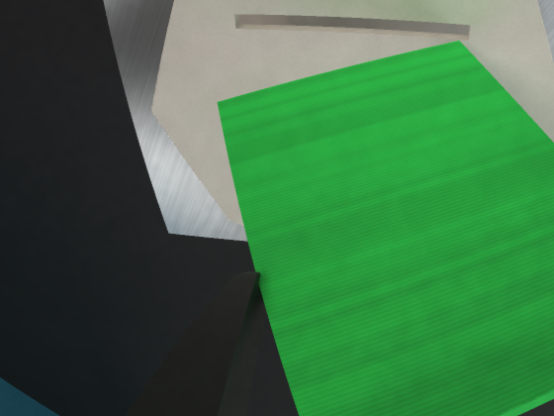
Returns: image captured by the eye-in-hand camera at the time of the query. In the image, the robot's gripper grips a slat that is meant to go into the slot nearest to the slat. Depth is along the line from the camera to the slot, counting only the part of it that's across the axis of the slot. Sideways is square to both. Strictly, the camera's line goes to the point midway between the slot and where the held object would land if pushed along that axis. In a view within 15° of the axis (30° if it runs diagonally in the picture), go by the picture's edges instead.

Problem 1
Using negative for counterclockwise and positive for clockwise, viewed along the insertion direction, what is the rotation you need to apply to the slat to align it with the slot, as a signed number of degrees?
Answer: +4.9°
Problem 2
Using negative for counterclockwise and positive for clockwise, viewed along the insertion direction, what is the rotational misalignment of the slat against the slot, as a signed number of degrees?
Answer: -4.9°
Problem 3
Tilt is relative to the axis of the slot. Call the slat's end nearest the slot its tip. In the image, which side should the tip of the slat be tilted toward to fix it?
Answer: Right
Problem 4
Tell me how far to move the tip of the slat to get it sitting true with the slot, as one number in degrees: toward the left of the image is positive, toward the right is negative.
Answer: -24.1°
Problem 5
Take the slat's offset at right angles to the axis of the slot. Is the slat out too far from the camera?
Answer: Yes
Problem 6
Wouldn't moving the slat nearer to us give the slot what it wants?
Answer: Yes
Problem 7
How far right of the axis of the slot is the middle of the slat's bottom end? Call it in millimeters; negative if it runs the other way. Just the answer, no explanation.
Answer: +2.1
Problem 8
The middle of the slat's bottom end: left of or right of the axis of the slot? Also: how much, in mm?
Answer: right, 2.1 mm
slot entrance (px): (349, 25)
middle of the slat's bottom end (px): (342, 74)
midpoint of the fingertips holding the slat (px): (473, 281)
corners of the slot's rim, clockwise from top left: (234, 14), (470, 25), (468, 40), (236, 28)
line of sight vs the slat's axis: 34.3 degrees
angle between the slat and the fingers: 23.2 degrees
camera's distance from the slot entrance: 12.7 cm
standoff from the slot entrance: 12.7 mm
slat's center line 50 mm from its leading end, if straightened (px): (288, 263)
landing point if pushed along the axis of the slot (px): (352, 44)
